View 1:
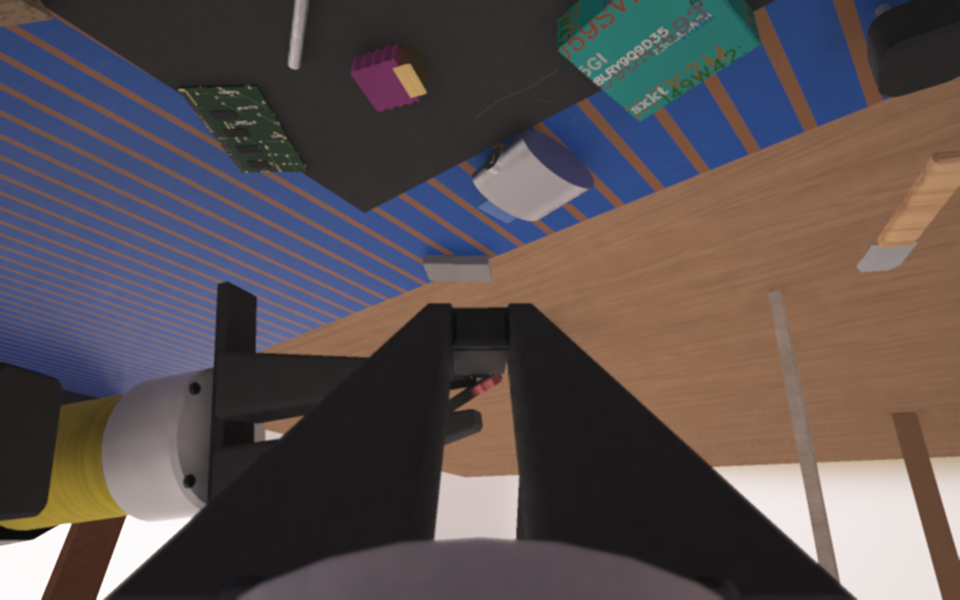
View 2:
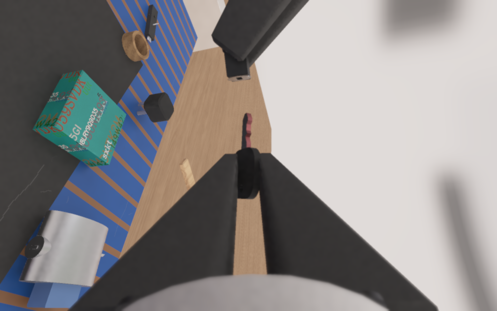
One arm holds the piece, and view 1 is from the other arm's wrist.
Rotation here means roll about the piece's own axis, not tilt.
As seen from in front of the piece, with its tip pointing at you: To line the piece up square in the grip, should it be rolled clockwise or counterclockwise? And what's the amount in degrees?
27.7° clockwise
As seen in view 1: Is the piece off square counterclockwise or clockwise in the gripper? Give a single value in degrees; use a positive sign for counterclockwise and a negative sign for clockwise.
27.7
